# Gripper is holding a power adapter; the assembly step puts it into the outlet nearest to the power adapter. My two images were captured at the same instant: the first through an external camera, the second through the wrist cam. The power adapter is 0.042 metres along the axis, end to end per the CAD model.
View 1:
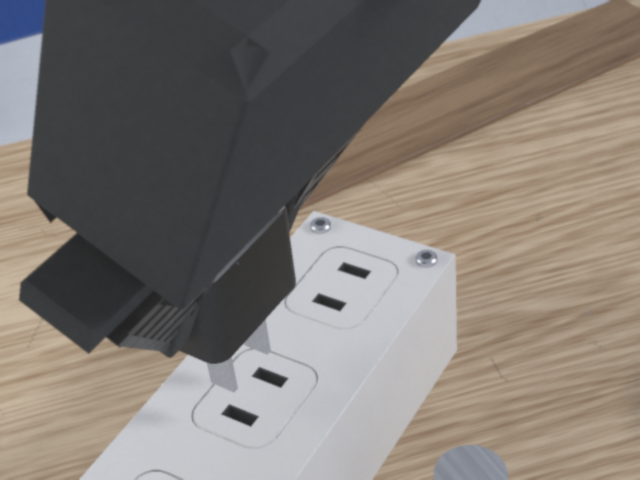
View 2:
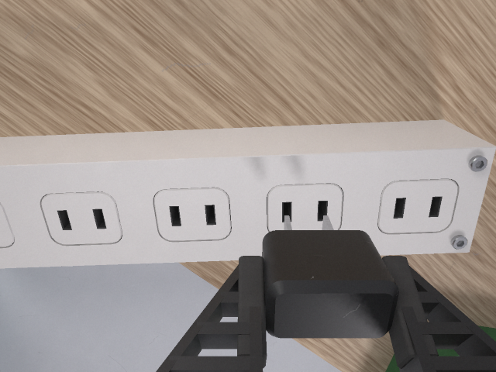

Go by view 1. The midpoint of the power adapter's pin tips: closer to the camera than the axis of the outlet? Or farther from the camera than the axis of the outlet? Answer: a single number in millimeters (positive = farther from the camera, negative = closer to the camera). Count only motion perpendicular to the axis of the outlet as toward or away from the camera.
-0.1

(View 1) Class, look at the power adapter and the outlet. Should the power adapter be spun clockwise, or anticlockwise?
anticlockwise

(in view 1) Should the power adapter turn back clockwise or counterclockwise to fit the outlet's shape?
counterclockwise

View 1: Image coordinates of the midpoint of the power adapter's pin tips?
[241, 367]

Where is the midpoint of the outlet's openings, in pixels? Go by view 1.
[255, 396]

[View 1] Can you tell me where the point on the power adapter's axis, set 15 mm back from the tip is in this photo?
[232, 319]

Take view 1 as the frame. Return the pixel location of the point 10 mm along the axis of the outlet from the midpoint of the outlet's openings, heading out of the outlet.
[249, 366]

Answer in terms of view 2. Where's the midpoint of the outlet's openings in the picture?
[304, 211]

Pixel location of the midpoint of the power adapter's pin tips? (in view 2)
[305, 223]

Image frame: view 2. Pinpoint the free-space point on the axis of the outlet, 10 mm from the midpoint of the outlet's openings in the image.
[309, 226]

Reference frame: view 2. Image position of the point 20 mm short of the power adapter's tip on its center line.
[315, 259]

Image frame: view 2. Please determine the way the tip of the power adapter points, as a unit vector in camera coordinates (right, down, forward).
[0.00, -0.42, 0.91]

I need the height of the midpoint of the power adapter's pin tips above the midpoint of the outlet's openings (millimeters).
10.2

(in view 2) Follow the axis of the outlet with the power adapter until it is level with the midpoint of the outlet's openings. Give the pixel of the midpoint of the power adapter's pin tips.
[301, 208]

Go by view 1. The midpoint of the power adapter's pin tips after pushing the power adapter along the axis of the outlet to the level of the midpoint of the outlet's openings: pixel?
[247, 397]
